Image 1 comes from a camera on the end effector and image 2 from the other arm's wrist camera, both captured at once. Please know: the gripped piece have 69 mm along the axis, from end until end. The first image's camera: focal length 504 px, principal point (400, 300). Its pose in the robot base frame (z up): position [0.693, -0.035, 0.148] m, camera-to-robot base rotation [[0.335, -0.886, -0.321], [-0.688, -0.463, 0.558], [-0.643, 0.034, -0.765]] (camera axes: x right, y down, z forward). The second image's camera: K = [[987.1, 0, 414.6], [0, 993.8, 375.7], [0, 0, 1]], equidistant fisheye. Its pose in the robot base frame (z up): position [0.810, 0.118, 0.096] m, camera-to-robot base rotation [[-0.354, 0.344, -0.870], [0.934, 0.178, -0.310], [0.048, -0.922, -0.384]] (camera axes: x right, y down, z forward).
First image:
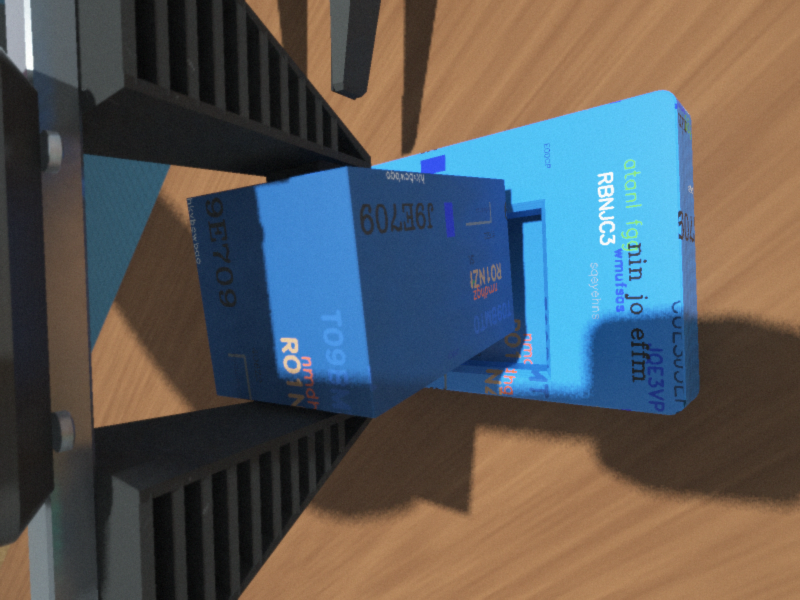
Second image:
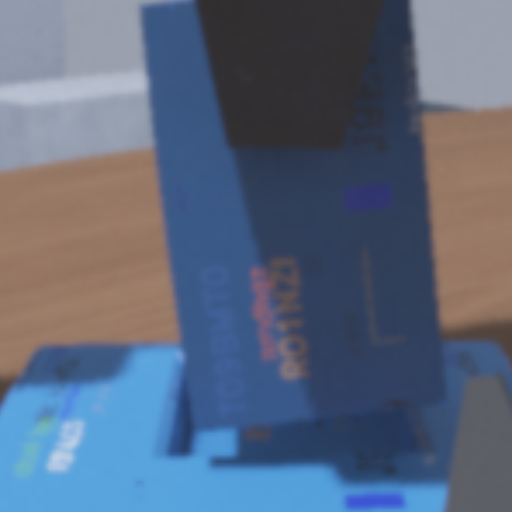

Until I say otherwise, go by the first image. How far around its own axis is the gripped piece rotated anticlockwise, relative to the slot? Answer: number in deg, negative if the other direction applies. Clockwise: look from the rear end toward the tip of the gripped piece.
-1
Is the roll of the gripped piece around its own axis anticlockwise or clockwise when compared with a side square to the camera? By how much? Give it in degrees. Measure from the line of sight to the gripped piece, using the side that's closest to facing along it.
8 deg clockwise
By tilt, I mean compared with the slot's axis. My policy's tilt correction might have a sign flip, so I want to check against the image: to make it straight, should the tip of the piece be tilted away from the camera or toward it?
The tip should be tilted toward the camera.
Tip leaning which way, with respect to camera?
Away from the camera.
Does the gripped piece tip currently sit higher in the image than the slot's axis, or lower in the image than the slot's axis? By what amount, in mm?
9.6 mm higher
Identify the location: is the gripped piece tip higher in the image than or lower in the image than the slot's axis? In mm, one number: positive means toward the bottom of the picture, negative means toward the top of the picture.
-9.6
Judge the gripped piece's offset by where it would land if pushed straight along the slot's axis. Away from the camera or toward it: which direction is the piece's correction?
Toward the camera.
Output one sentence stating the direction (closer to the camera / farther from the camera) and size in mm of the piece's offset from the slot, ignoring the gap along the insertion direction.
The piece is 5.4 mm farther from the camera.
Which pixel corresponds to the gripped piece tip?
(443, 260)
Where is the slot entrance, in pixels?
(470, 292)
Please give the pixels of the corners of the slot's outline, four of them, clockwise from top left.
(409, 226), (538, 207), (543, 372), (414, 362)
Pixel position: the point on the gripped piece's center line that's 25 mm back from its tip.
(398, 270)
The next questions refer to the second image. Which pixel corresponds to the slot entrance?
(290, 397)
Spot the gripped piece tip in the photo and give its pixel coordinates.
(318, 384)
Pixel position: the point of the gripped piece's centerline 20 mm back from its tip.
(305, 276)
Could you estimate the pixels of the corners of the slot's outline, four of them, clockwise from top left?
(183, 355), (392, 353), (422, 448), (164, 452)
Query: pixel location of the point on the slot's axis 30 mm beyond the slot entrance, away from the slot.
(291, 247)
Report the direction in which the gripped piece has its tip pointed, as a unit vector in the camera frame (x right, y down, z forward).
[0.09, 0.96, 0.27]
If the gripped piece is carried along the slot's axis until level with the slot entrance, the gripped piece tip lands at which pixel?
(318, 418)
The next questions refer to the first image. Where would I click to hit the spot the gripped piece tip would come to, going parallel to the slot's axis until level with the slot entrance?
(455, 260)
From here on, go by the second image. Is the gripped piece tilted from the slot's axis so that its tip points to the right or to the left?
Right
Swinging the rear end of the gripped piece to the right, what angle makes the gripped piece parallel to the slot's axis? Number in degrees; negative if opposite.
7
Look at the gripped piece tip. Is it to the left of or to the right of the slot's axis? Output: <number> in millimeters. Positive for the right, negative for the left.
5.2
